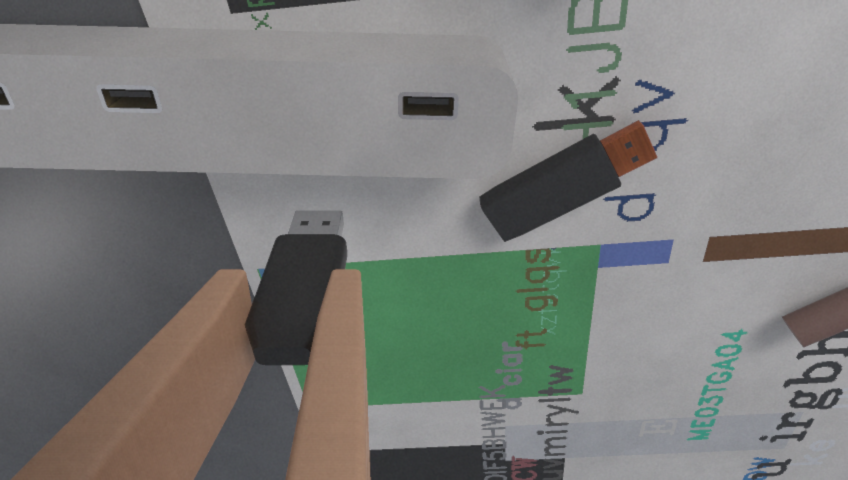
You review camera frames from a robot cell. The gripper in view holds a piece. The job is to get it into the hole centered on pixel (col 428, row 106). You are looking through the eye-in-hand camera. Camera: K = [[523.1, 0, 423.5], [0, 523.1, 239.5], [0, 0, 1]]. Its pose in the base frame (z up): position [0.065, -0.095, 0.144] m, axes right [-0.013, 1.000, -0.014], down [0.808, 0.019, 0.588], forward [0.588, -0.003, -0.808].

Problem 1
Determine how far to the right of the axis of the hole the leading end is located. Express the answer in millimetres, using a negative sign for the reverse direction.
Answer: -20.6

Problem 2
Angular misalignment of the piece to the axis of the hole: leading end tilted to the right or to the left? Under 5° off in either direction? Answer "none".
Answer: none

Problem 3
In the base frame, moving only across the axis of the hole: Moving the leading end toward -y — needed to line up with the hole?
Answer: No

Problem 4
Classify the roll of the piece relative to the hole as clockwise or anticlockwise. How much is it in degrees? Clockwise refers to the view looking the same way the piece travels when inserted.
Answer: Anticlockwise, 1.1°

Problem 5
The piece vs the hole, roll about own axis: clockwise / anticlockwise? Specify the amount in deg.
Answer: Anticlockwise, 1.1°

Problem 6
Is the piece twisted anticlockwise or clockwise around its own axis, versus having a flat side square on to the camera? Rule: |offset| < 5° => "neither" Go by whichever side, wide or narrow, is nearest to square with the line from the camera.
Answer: Anticlockwise

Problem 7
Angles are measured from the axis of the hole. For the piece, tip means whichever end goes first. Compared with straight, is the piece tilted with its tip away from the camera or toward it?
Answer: It's tilted with its tip toward the camera.

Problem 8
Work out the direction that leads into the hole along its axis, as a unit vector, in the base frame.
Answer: [0.00, 0.00, -1.00]

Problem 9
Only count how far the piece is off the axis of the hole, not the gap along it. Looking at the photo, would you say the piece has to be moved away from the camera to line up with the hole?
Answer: No

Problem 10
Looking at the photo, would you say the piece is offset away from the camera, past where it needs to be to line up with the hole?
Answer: Yes

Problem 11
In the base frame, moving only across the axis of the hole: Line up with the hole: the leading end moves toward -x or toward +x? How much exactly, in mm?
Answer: -x, 27.1 mm
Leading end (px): (320, 217)
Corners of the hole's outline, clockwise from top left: (402, 95), (454, 97), (453, 116), (402, 115)
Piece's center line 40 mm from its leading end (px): (288, 336)
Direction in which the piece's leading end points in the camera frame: [0.00, -0.62, 0.79]
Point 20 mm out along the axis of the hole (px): (427, 143)
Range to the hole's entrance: 12.8 cm
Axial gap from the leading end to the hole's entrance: 7.8 mm
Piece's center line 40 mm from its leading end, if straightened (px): (284, 331)
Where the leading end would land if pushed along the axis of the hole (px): (325, 201)
